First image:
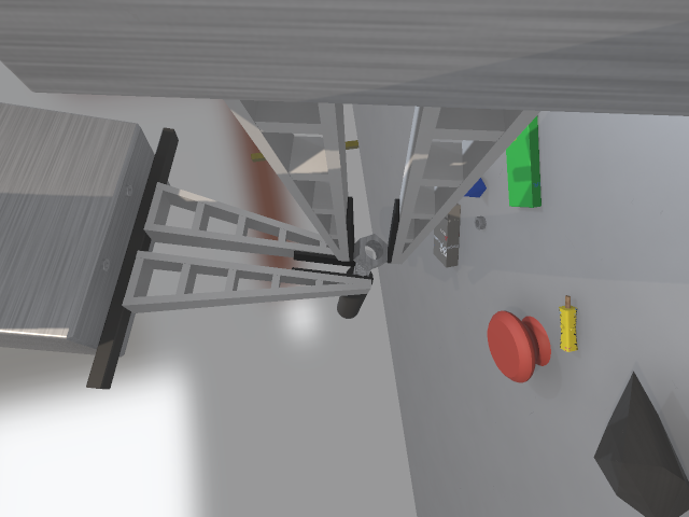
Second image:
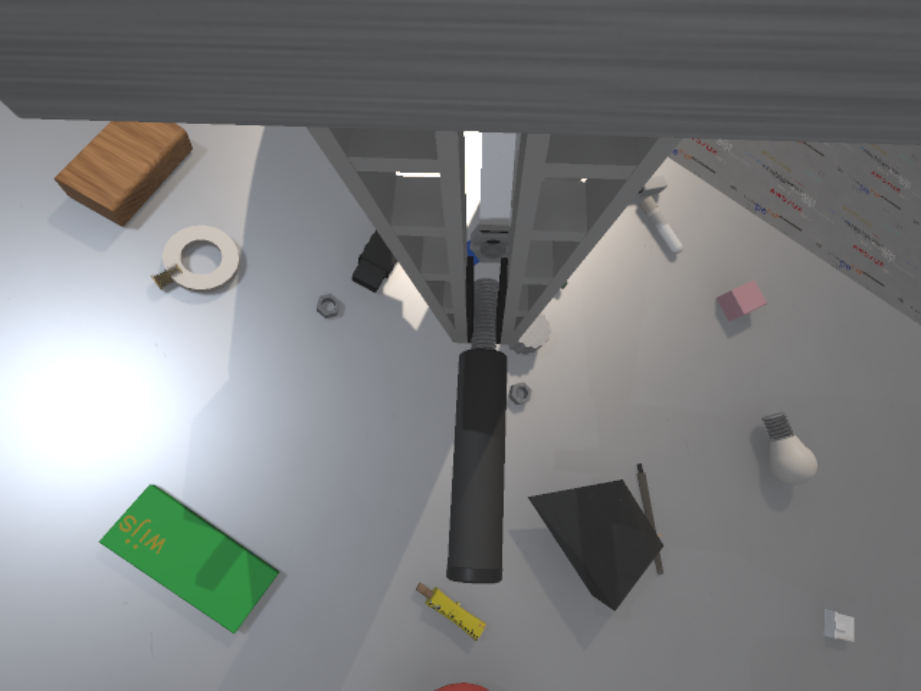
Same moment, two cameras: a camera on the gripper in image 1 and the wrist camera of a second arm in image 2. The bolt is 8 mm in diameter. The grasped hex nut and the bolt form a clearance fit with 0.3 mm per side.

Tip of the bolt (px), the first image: (365, 261)
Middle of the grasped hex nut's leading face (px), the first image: (367, 255)
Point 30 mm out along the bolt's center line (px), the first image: (376, 233)
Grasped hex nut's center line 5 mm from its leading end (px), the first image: (372, 251)
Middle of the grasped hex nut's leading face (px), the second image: (493, 249)
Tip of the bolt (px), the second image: (486, 282)
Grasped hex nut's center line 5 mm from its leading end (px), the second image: (493, 238)
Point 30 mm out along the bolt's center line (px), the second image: (489, 199)
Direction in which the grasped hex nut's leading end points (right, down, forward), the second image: [-0.04, 0.83, -0.56]
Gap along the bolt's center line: 11.2 mm
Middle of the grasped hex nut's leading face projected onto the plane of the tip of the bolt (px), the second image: (491, 281)
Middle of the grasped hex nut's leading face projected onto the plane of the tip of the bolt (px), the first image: (363, 264)
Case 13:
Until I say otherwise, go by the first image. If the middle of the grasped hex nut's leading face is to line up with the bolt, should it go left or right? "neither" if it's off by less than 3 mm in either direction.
neither
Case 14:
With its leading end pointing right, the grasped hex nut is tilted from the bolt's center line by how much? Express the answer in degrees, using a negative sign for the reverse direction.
-16
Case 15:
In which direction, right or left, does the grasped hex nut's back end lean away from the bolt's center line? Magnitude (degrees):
16 degrees right
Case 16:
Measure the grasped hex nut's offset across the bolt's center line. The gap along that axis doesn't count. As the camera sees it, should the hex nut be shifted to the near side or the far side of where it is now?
the far side
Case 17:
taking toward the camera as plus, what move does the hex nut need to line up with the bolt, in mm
-1.9 mm
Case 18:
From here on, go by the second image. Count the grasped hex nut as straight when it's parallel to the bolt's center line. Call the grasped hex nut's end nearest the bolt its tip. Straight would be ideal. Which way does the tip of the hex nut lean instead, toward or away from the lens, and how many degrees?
Toward the lens, 17°
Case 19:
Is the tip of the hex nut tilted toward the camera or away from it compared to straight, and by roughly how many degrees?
Toward the camera, 17°
